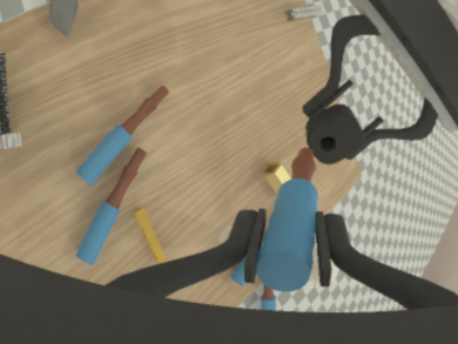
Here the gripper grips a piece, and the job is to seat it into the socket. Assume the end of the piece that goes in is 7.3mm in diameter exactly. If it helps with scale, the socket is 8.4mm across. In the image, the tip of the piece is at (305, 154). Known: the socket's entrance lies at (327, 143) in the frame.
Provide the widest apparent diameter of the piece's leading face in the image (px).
16 px

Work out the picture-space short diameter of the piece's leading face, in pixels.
15 px

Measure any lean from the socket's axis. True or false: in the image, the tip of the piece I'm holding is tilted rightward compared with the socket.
True

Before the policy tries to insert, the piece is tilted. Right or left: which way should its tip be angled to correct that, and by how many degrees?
Left, 5 degrees

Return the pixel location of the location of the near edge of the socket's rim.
(326, 136)

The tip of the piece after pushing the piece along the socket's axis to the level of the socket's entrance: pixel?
(304, 135)

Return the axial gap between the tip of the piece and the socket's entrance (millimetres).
20.8 mm

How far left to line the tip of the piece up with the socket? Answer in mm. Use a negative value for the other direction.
-11.2

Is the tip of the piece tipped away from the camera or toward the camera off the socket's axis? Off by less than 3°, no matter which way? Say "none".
Away

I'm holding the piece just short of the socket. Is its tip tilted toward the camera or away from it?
Away from the camera.

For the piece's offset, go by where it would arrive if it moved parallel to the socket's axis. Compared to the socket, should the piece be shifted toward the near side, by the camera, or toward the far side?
Toward the far side, 6.7 mm.

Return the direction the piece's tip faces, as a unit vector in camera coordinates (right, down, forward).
[0.12, -0.29, 0.95]

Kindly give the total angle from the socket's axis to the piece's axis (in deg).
10°
